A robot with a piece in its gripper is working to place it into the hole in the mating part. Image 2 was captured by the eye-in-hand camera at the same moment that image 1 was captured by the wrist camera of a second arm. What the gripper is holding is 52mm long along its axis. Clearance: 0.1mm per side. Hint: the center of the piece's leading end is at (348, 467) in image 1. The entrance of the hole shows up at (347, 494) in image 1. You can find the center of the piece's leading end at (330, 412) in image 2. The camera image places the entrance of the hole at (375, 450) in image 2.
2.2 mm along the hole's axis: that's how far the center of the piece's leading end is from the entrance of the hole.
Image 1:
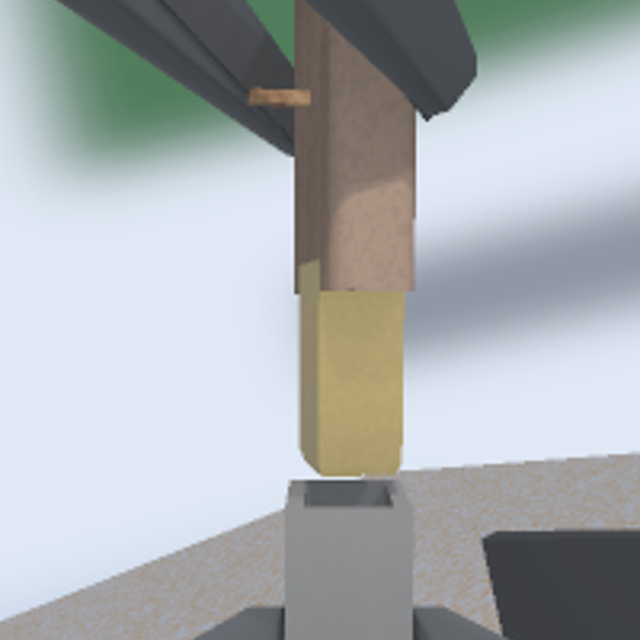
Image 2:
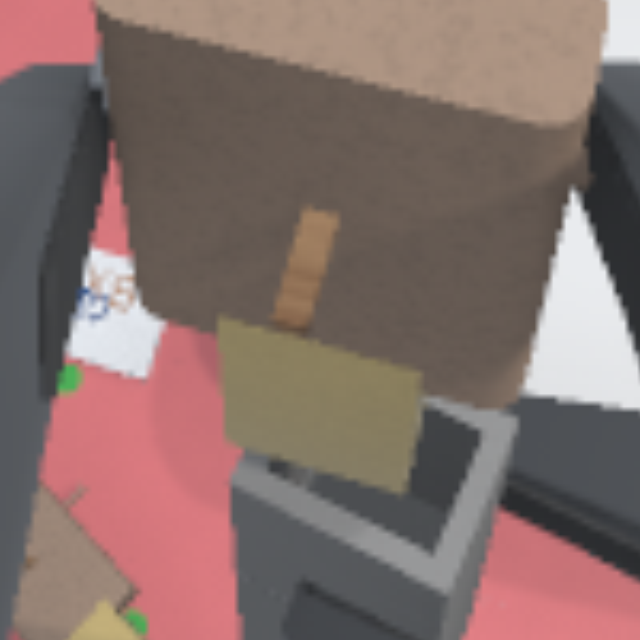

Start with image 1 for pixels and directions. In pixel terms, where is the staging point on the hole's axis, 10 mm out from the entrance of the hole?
(347, 397)
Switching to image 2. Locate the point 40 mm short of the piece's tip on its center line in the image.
(342, 120)
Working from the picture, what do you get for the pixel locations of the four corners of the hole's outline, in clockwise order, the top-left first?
(321, 353), (484, 432), (433, 555), (264, 469)
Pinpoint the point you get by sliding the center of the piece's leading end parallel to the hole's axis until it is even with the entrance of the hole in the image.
(330, 424)
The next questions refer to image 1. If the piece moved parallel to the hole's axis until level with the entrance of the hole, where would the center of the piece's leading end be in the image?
(348, 488)
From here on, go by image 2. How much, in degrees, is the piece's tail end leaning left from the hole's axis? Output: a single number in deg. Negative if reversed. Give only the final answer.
0.0
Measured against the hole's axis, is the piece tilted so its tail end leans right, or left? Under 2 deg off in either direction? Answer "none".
none
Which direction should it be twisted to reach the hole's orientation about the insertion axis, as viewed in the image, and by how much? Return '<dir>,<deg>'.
clockwise,10.5
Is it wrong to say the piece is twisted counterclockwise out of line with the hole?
No
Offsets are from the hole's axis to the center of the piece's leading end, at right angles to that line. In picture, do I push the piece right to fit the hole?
Yes
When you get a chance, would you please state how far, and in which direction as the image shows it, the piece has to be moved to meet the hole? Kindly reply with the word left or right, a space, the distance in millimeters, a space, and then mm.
right 3.1 mm
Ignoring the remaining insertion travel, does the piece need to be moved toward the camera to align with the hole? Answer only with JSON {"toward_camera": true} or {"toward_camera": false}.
{"toward_camera": true}
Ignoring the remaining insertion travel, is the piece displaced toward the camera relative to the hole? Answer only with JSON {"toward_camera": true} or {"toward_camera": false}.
{"toward_camera": false}
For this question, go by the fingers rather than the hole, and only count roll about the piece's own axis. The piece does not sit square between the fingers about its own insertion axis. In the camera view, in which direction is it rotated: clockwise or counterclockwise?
Clockwise
